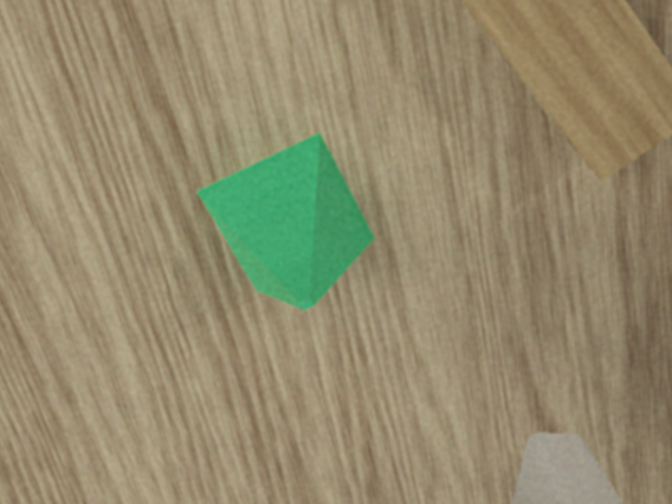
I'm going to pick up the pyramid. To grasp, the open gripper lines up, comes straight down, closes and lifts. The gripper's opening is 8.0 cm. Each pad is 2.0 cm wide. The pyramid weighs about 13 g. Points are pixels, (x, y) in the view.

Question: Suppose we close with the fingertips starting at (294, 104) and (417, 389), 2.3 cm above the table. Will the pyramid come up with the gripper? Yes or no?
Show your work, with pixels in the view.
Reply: Way in: clear.
The fingers overlap it by 1.0 cm from their tips.
Width at the pads: 1.4 cm
Once gripped, the pads press on it about 20° from head-on.
Weight: about 13 g
Center of mass: (291, 236), 0.5 cm horizontally from the middle of where it's gripped
The pads can hold that.
Answer: Yes
